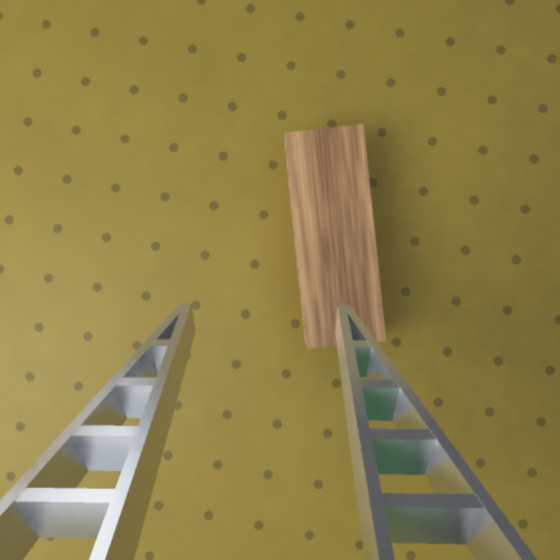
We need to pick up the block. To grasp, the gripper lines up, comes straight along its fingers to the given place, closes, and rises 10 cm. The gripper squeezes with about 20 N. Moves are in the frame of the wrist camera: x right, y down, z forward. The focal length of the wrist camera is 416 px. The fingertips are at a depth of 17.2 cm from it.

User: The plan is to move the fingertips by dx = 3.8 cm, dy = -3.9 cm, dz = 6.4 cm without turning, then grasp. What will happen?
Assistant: It's held firmly, and lifts cleanly.
